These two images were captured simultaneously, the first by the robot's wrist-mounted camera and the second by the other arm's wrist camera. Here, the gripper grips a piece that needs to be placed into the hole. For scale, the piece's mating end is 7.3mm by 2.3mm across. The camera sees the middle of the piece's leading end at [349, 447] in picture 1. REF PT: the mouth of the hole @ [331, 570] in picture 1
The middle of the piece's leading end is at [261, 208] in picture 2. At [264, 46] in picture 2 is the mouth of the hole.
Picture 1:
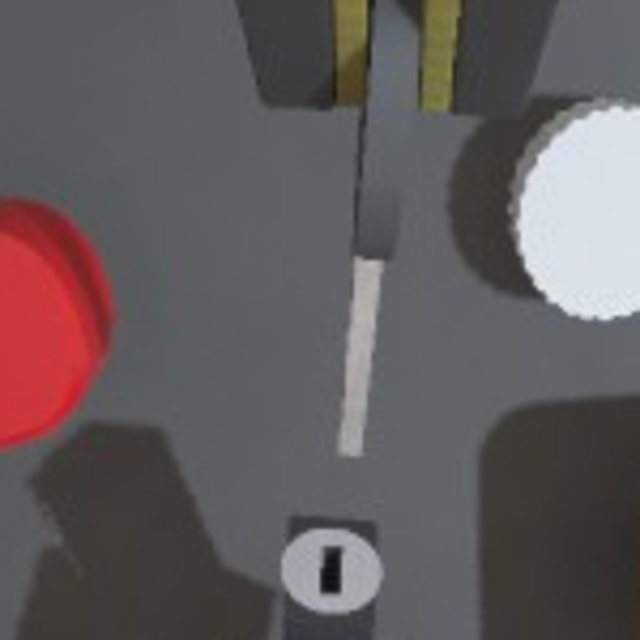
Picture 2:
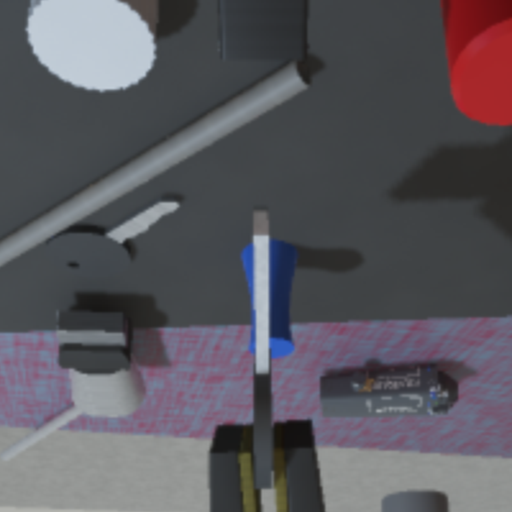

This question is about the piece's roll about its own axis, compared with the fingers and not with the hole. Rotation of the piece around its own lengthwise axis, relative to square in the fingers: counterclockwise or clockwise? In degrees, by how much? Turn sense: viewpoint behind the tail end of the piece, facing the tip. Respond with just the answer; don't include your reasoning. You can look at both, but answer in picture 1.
0°
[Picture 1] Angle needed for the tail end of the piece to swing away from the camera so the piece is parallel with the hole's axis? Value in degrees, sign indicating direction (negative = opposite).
0
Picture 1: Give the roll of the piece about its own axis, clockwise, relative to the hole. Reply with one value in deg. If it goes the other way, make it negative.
0
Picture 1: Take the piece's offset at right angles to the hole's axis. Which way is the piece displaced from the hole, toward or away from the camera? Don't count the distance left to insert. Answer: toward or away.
toward
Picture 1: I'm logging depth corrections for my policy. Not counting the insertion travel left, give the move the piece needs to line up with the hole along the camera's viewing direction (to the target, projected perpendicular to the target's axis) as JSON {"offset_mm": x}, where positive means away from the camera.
{"offset_mm": 1.1}
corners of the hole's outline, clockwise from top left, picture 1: [321, 545], [342, 546], [340, 595], [319, 594]
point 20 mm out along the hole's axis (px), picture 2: [265, 181]
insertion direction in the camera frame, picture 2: [0.00, -0.79, -0.61]
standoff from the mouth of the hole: 24.1 mm
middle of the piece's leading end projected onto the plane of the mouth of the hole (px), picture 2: [258, 47]
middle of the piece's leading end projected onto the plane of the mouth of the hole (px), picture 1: [336, 577]
